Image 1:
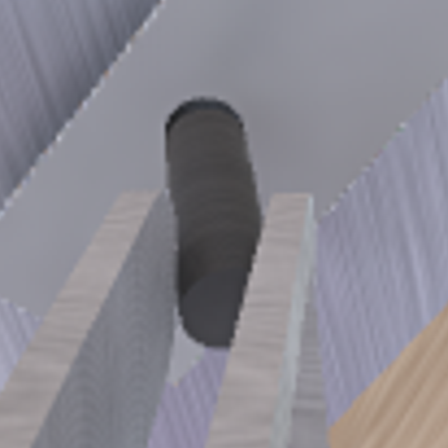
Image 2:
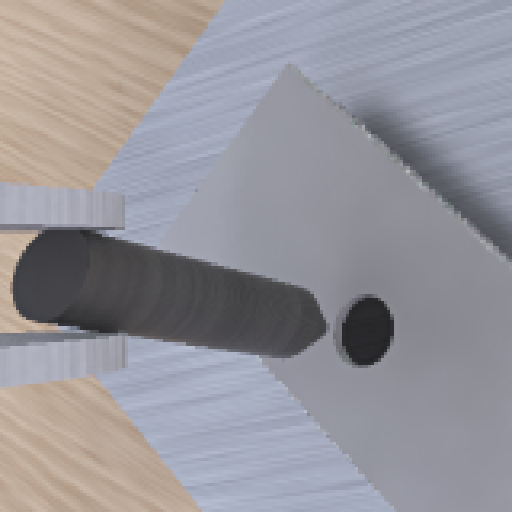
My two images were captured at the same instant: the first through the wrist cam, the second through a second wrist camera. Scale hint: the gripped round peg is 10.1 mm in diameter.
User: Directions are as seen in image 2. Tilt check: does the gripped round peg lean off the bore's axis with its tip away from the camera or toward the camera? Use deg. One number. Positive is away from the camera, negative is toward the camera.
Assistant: 0
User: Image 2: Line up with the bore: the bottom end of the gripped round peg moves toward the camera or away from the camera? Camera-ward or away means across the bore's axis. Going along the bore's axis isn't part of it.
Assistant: toward
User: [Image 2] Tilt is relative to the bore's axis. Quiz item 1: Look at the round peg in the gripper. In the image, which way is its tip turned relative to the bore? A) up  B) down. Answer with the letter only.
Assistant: B
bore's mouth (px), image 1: [204, 132]
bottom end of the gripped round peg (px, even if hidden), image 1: [202, 119]
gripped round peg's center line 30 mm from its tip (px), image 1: [223, 265]
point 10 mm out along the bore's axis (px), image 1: [202, 173]
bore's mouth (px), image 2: [363, 330]
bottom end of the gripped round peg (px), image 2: [320, 328]
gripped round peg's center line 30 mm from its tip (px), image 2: [118, 286]
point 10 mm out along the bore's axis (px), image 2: [310, 327]
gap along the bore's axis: 3.7 mm
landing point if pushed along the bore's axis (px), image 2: [339, 330]
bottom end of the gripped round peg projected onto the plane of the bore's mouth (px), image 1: [203, 105]
